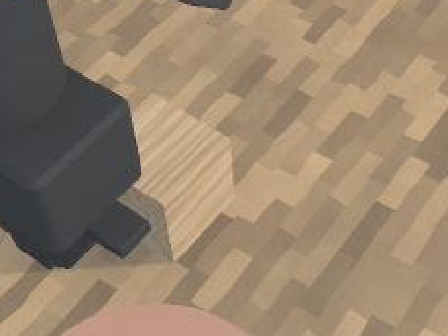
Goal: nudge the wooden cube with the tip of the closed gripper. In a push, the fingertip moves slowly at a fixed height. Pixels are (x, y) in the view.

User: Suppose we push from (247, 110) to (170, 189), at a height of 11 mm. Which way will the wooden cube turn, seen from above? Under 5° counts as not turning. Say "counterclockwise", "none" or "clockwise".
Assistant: none
